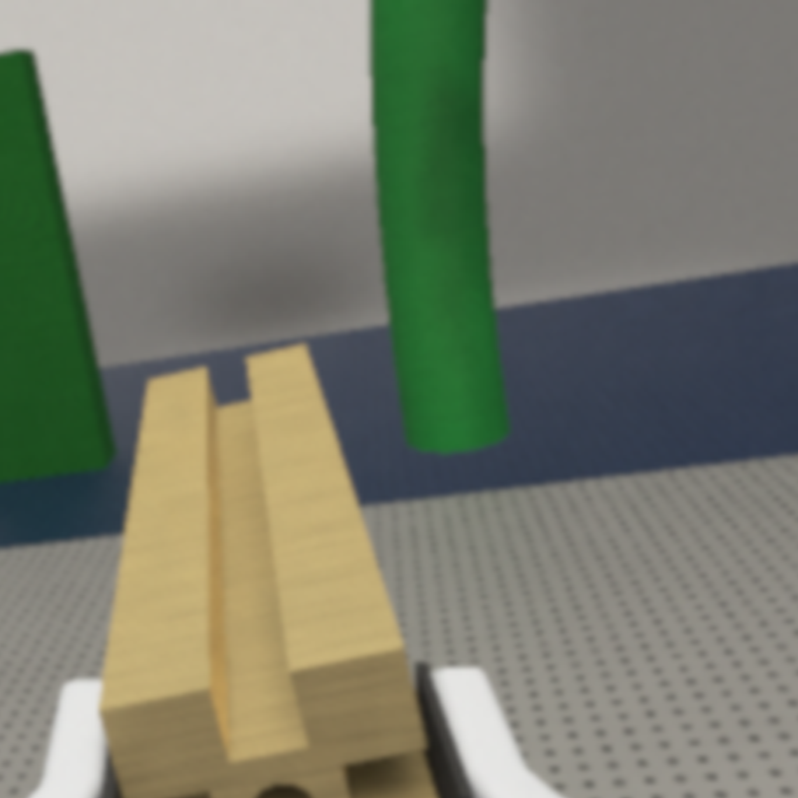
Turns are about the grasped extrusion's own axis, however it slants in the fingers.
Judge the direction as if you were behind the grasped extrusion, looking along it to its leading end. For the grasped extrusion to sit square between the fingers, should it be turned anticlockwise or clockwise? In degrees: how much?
Clockwise, 11°
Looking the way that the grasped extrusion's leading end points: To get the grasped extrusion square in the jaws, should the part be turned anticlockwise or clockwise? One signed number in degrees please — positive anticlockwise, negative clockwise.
-11
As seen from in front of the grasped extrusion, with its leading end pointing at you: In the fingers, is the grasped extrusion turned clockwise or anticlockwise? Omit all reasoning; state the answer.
Clockwise
